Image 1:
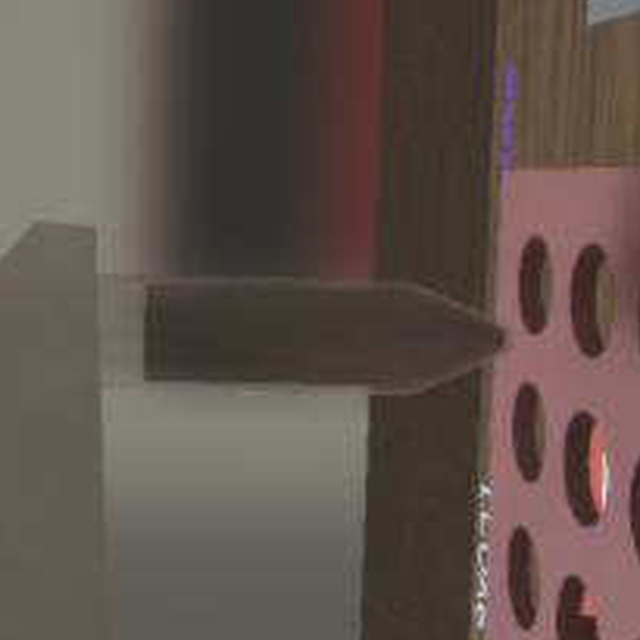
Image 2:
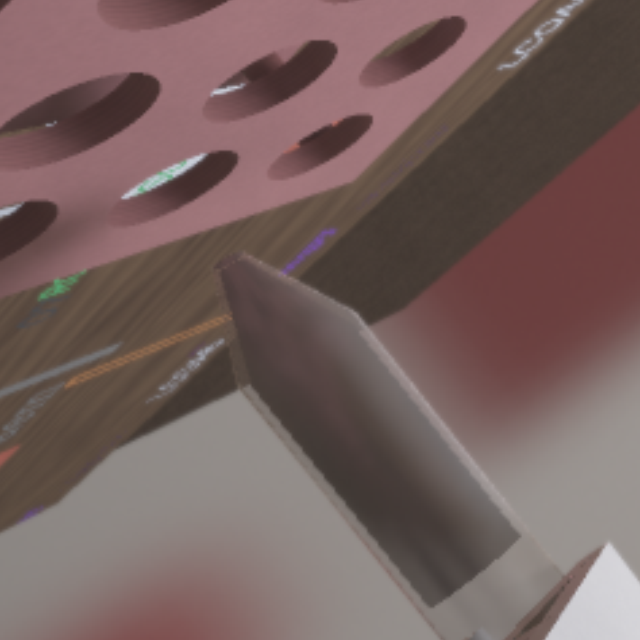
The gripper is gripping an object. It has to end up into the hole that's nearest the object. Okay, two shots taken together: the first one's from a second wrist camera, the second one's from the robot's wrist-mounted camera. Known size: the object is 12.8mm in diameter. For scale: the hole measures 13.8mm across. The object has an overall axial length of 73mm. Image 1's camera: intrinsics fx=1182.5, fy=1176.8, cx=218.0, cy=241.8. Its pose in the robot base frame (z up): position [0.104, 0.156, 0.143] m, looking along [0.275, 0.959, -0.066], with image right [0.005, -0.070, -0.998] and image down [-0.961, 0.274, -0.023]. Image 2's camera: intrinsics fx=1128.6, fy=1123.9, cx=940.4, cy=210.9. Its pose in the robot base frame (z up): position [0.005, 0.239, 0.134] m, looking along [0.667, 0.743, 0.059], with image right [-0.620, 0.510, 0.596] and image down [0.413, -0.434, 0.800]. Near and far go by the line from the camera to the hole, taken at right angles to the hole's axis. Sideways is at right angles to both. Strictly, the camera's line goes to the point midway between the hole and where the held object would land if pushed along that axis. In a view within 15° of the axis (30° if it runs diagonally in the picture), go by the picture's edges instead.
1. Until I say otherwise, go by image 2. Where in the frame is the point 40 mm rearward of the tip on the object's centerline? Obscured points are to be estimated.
[469, 563]
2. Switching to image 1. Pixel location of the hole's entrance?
[591, 300]
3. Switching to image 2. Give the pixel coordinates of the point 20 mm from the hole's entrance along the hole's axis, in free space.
[292, 336]
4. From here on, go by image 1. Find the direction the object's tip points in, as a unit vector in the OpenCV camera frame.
[1.00, 0.02, 0.07]
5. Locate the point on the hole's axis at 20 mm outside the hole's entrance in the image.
[422, 296]
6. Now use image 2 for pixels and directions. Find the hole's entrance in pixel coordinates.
[174, 188]
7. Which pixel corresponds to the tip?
[228, 260]
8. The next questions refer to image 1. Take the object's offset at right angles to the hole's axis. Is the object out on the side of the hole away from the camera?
No
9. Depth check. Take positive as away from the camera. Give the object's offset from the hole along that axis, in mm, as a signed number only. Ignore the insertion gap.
-3.4
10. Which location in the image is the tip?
[508, 339]
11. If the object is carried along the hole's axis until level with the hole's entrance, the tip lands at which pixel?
[602, 341]
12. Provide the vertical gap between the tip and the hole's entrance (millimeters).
10.9 mm
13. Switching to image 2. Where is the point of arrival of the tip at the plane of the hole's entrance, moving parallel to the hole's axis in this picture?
[160, 176]
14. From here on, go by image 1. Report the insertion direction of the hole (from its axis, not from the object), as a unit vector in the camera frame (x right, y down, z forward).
[1.00, 0.02, 0.07]
